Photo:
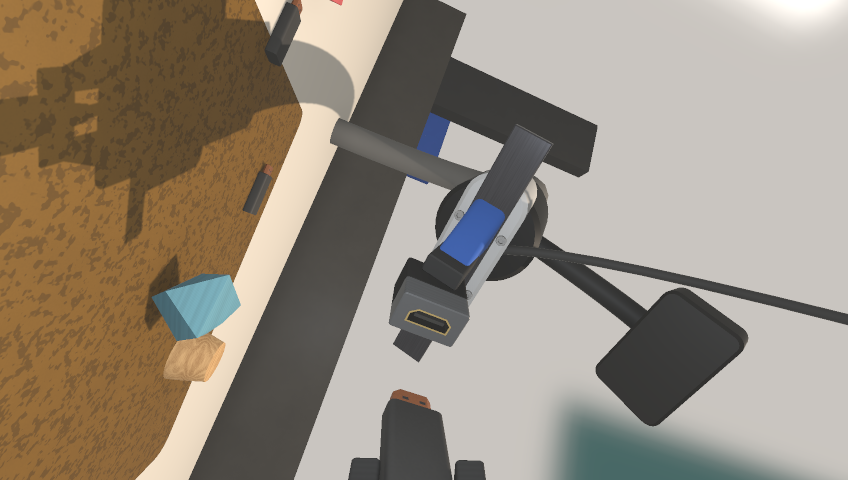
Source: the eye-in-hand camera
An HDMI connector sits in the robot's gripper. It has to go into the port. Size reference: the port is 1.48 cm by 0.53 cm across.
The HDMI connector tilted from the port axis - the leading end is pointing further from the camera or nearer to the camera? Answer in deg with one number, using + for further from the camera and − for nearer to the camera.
14

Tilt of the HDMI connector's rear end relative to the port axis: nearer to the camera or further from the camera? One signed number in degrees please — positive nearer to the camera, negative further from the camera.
14

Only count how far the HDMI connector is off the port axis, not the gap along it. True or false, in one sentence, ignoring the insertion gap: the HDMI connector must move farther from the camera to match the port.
False, it must not move farther from the camera.

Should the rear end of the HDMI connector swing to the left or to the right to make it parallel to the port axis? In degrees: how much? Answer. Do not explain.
5 deg left
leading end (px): (411,398)
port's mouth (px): (429,321)
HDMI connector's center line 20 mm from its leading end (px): (413,440)
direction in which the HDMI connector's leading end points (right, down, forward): [-0.08, -0.21, 0.98]
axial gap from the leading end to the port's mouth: 10 mm
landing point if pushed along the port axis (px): (412,375)
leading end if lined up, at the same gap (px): (428,342)
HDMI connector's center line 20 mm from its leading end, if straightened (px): (407,452)
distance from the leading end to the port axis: 26 mm
